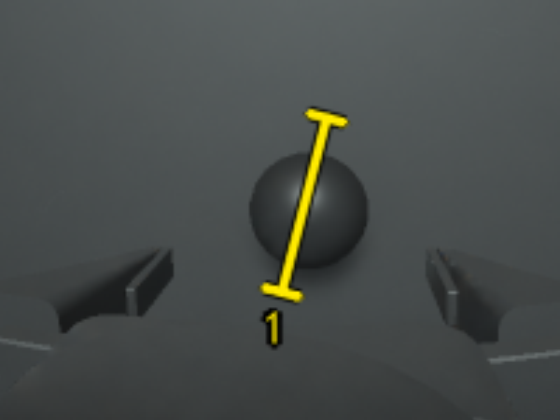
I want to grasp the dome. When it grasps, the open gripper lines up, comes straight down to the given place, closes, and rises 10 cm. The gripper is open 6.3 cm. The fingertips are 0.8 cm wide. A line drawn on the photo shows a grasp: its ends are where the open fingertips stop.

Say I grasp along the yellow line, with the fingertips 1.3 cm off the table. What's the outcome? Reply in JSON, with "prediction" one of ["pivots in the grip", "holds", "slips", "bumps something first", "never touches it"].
{"prediction": "slips"}
